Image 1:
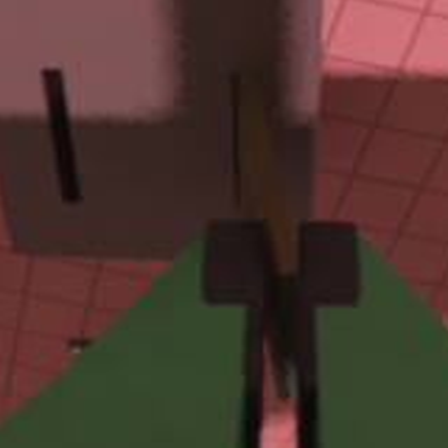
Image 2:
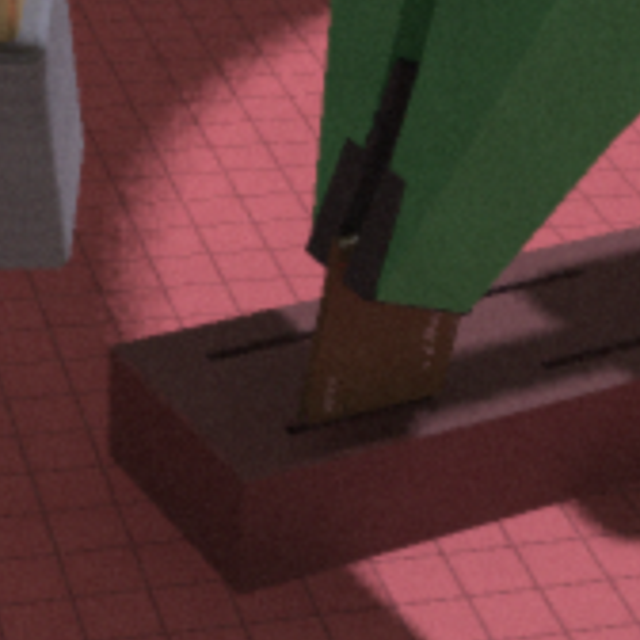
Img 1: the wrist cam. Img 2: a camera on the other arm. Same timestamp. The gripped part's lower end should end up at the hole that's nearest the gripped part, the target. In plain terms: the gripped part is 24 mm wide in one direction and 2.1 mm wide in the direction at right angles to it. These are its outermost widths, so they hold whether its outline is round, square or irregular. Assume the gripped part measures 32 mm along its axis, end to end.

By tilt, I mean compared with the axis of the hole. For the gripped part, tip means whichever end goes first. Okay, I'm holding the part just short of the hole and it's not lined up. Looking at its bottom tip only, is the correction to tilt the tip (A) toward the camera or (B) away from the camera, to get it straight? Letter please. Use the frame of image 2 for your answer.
A

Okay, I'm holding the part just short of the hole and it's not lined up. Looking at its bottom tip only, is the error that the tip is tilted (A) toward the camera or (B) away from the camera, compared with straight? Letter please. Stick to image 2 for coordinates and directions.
B

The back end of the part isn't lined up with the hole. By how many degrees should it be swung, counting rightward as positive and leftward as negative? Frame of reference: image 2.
-6°

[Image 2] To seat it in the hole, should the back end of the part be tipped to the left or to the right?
left

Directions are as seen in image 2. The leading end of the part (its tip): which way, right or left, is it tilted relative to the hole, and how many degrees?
Left, 6°

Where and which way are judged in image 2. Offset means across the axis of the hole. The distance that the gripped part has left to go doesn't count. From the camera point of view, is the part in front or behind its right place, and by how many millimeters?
Behind, 1.0 mm

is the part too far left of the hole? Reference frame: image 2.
no

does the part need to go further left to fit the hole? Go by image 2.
yes

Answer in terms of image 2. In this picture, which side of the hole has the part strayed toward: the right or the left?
It has strayed toward the right.
